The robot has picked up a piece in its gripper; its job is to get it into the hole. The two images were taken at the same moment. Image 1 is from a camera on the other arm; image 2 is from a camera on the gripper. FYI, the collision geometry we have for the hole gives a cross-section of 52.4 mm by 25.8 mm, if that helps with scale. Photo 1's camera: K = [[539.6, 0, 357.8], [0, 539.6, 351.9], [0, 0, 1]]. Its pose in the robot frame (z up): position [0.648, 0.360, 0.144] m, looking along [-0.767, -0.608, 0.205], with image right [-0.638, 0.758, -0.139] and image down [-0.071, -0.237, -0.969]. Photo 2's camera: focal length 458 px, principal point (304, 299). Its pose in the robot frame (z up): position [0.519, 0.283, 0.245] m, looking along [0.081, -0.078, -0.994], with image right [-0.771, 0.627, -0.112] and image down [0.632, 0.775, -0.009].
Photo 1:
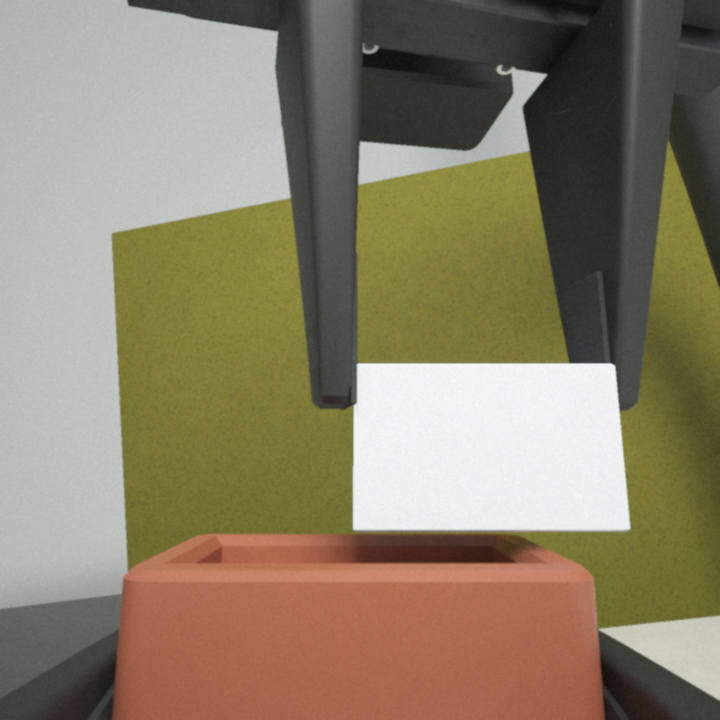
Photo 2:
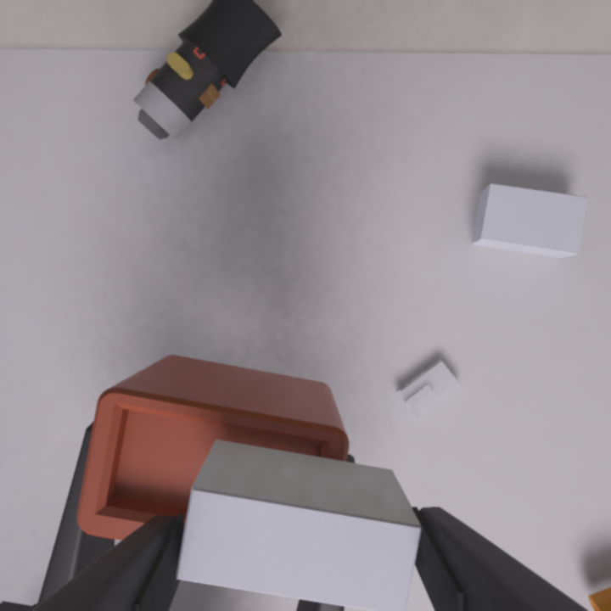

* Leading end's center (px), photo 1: (479, 525)
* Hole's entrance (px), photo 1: (356, 547)
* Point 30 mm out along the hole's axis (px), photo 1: (356, 374)
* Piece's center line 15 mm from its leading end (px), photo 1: (475, 439)
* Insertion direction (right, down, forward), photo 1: [0.00, 0.98, -0.19]
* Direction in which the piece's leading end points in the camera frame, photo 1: [0.00, 0.98, -0.19]
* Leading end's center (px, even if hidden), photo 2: (298, 489)
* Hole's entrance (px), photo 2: (212, 477)
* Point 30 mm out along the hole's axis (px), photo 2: (185, 543)
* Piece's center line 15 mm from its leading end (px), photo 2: (298, 519)
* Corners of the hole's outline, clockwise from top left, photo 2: (120, 410), (322, 446), (303, 543), (102, 508)
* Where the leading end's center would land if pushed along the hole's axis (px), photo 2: (297, 483)
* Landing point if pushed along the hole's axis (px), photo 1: (480, 545)

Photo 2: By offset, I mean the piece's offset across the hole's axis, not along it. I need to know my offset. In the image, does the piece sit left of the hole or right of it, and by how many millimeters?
Right of it, 21.7 mm

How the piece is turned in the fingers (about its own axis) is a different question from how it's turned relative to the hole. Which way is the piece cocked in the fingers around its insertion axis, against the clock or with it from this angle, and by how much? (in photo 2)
With the clock, 11°

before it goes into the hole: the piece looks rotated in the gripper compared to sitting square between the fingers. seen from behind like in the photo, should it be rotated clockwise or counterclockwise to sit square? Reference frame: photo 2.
counterclockwise

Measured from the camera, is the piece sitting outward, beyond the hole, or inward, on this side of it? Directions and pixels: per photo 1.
Outward

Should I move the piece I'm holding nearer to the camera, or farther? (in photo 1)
I should move it nearer.

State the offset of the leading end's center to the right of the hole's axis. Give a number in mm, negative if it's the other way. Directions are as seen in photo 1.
21.3

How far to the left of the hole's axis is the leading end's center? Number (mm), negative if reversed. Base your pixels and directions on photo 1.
-21.3
